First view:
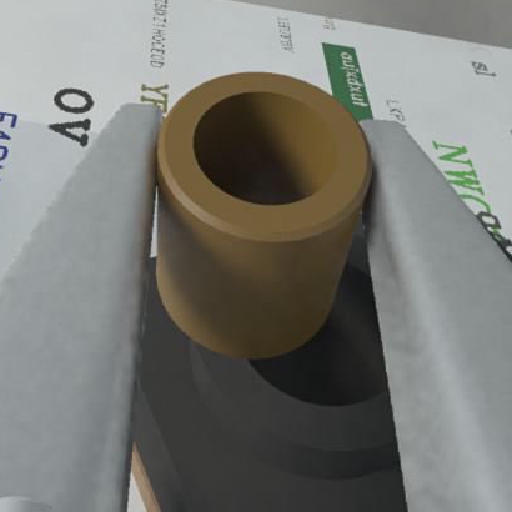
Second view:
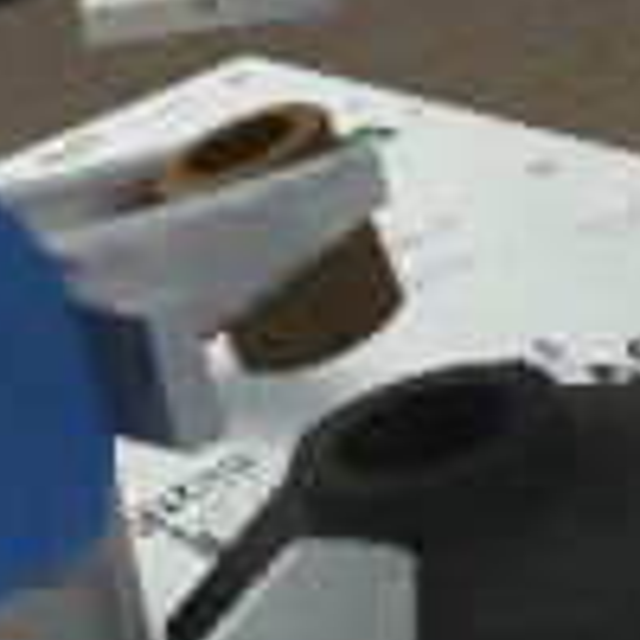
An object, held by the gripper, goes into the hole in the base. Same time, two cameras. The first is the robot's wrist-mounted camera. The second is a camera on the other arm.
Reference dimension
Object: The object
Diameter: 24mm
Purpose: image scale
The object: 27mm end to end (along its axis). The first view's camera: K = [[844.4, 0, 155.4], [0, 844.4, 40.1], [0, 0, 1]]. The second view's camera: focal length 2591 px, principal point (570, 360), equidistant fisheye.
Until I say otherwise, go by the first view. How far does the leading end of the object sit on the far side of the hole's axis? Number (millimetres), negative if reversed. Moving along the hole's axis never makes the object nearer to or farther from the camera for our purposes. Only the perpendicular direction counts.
-5.3
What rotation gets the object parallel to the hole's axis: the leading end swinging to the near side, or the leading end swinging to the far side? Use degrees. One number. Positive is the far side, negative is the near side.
-6
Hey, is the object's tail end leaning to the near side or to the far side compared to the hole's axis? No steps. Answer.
Near side
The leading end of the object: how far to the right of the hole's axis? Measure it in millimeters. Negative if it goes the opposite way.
-11.4
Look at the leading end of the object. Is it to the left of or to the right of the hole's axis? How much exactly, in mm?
Left, 11.4 mm
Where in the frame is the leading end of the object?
(245, 272)
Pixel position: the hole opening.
(319, 324)
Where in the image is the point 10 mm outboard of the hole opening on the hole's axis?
(329, 283)
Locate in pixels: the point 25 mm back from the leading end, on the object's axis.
(262, 158)
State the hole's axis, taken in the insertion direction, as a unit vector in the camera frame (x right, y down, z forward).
[-0.03, 0.78, 0.62]
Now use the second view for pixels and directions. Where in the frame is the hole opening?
(424, 426)
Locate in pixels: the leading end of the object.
(320, 325)
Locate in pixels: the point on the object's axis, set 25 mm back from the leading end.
(247, 161)
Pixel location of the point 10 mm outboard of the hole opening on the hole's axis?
(403, 358)
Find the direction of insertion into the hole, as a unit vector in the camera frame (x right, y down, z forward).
[0.26, 0.89, 0.39]
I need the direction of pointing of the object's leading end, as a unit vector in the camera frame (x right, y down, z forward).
[0.34, 0.84, 0.43]
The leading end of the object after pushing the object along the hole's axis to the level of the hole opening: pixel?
(352, 423)
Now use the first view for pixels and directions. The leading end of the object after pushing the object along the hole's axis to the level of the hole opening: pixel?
(236, 334)
